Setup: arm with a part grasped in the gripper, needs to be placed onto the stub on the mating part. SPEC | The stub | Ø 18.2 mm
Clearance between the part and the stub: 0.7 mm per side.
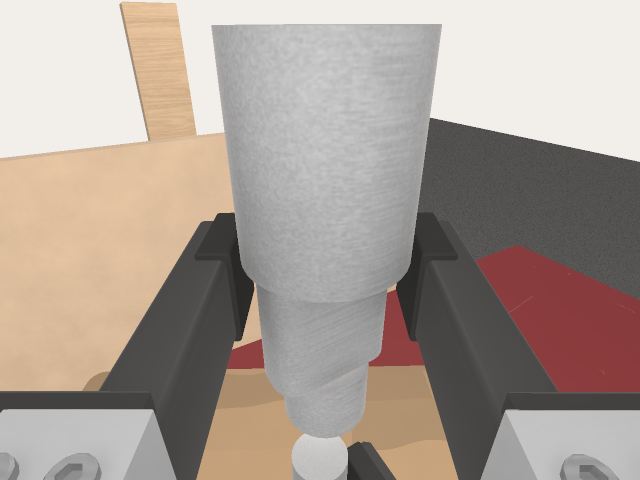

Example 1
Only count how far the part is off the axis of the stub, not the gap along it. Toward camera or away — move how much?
2.6 mm toward the camera.

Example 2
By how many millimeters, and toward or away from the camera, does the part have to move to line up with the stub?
2.6 mm toward the camera.

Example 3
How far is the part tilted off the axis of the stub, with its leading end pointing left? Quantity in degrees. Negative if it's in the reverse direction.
0

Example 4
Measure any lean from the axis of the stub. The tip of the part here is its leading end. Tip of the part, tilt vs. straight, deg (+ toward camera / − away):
-2°

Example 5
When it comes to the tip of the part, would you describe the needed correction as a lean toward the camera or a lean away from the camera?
Toward
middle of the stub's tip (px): (319, 454)
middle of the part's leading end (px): (324, 401)
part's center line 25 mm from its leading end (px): (325, 340)
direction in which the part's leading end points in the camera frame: [0.00, 0.87, 0.49]
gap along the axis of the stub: 21.5 mm
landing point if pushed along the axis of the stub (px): (324, 447)
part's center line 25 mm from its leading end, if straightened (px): (325, 337)
